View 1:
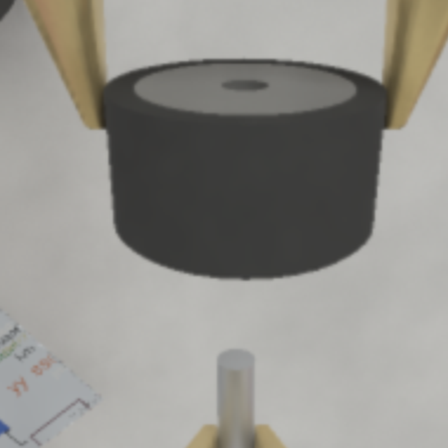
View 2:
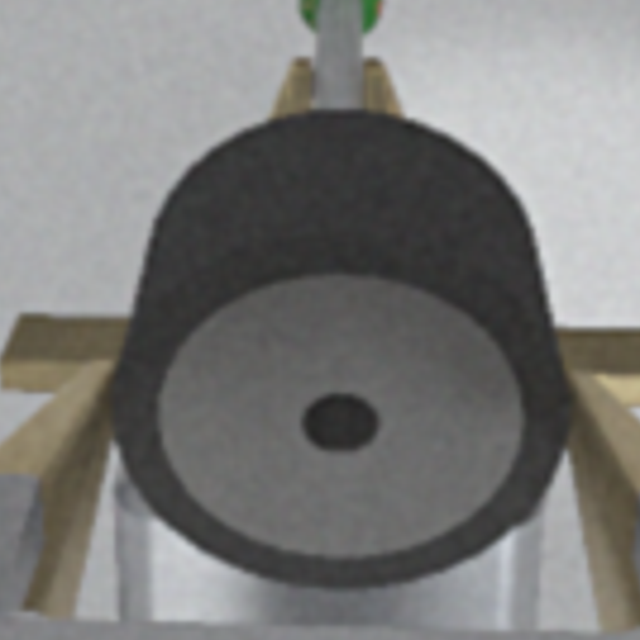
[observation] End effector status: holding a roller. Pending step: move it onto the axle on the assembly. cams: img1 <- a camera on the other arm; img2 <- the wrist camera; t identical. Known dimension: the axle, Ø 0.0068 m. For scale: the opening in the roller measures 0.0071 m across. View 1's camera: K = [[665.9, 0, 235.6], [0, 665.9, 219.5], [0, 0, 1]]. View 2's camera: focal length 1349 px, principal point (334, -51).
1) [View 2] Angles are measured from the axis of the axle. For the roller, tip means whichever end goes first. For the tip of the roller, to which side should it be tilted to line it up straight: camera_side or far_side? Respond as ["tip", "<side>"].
["tip", "far_side"]
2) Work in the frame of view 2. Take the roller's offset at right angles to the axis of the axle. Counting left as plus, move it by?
1 mm
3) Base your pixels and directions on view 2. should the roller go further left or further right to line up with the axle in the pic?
further left
